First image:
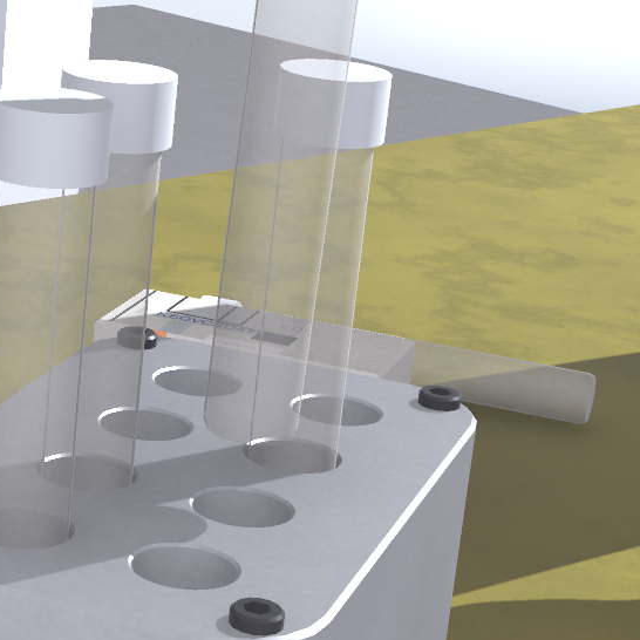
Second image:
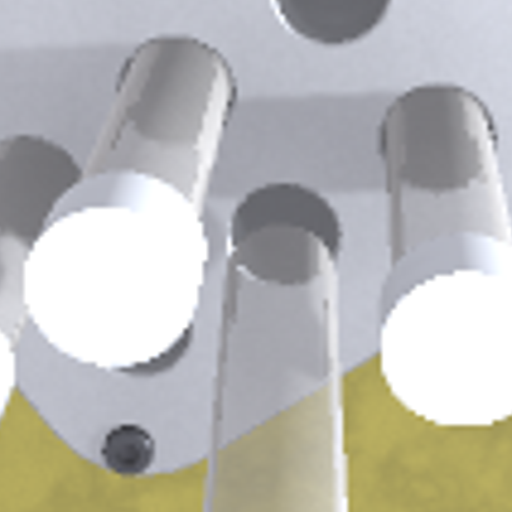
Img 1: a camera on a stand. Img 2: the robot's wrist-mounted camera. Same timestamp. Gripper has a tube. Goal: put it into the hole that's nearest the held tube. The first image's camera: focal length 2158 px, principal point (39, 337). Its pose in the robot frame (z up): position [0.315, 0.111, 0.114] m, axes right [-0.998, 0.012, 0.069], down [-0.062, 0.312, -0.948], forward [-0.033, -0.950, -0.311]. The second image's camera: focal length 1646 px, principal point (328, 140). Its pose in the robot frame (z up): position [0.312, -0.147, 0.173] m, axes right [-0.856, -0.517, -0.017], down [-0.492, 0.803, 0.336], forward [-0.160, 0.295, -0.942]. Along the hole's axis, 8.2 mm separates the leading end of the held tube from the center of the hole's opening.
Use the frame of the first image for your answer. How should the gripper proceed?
It's lined up and straight, so push it straight in.
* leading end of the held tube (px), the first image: (248, 430)
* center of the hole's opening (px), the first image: (242, 506)
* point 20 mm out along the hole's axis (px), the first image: (262, 319)
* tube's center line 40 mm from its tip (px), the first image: (302, 35)
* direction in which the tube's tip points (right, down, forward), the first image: [-0.10, 0.95, 0.29]
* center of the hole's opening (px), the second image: (284, 236)
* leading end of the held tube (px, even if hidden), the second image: (280, 269)
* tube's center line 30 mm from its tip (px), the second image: (276, 440)
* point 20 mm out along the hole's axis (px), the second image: (273, 331)
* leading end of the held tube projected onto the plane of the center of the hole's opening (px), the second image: (284, 233)
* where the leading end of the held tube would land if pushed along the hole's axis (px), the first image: (240, 505)
